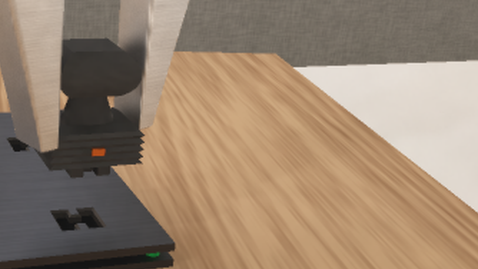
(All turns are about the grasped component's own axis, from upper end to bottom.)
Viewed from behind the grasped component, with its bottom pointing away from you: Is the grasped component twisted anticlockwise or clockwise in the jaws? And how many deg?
Clockwise, 21°

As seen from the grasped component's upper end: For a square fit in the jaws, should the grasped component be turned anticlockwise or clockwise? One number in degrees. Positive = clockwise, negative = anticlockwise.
-21
